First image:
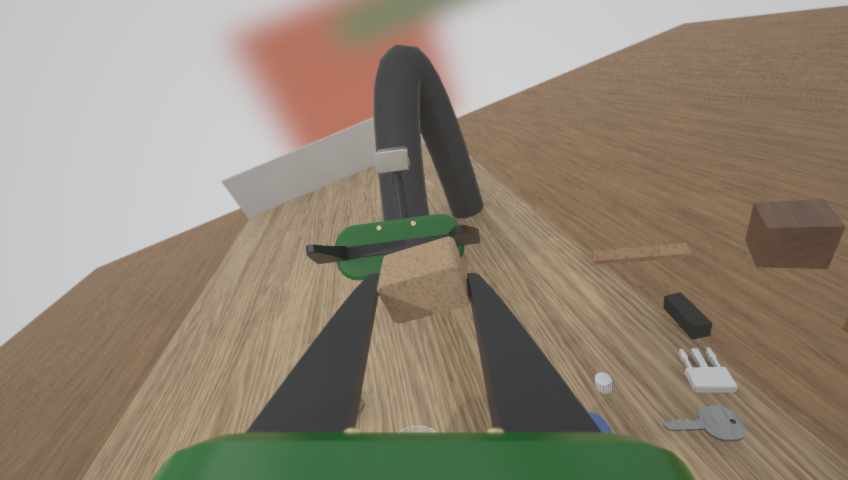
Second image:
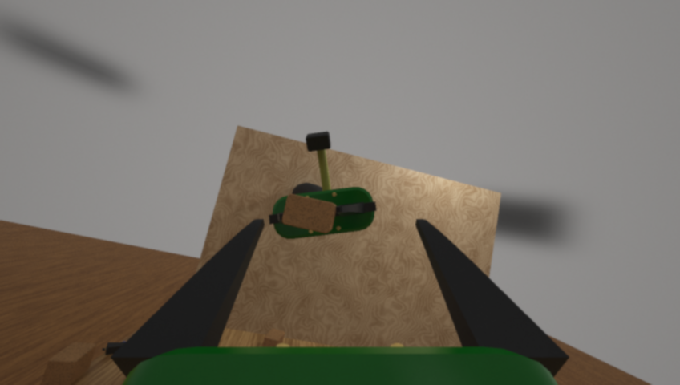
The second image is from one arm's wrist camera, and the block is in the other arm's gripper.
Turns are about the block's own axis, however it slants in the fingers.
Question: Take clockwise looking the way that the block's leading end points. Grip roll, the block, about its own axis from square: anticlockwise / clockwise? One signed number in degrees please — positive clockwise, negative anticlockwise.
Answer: -19

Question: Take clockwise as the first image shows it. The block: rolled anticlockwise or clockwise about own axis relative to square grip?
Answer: Anticlockwise
